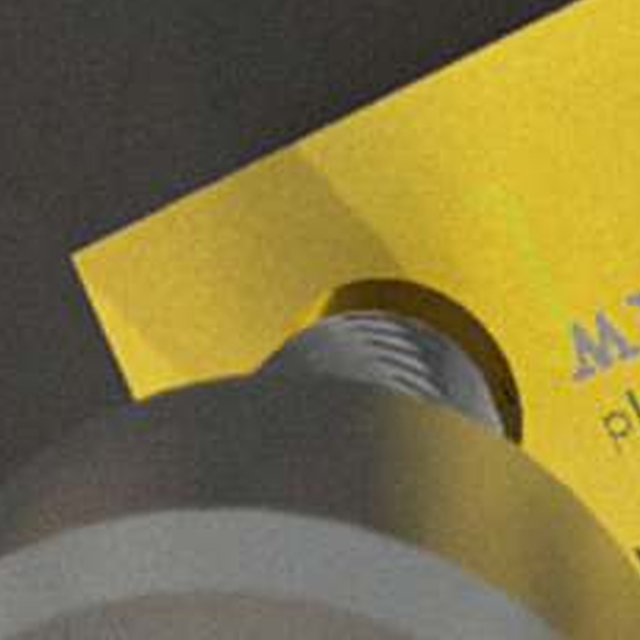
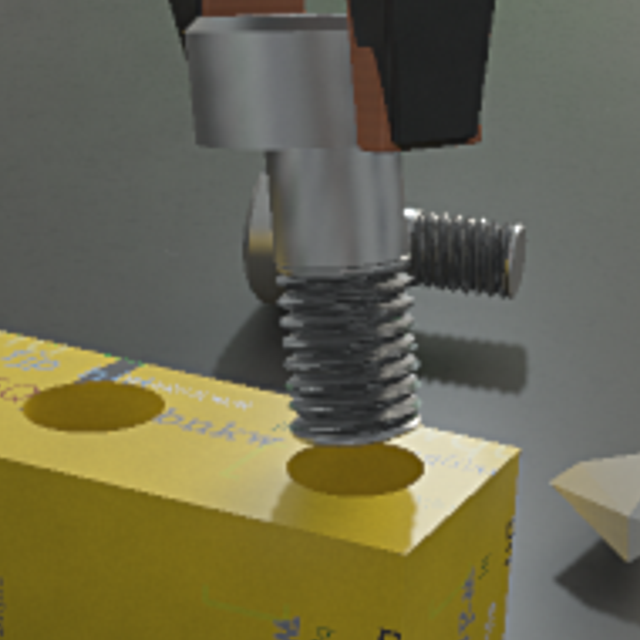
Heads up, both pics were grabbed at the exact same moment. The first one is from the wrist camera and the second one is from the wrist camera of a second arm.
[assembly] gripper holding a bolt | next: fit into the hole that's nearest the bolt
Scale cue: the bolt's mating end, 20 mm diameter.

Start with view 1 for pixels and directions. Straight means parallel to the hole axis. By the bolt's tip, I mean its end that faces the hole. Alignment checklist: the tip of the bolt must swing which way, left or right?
right
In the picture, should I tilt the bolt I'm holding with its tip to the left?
No
